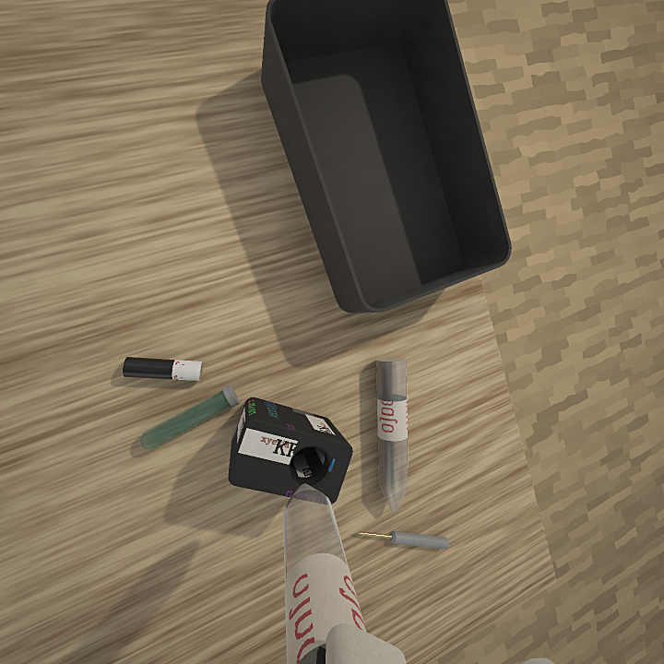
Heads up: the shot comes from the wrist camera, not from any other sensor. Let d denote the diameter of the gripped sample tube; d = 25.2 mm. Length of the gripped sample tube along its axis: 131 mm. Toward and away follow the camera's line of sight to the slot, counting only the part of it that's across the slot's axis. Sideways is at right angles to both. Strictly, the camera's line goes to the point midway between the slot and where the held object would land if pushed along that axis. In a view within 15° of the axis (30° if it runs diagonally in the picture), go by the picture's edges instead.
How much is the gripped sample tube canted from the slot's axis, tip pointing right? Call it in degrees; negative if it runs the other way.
6

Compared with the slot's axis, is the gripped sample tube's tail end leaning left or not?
yes
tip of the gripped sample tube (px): (304, 488)
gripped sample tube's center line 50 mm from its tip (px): (314, 553)
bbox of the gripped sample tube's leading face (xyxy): [299, 483, 309, 494]
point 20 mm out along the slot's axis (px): (316, 482)
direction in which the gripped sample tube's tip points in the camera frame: [-0.16, -0.08, 0.98]
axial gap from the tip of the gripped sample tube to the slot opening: 25 mm
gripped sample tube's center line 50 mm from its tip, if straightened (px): (325, 548)
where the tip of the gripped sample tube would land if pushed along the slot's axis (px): (297, 469)
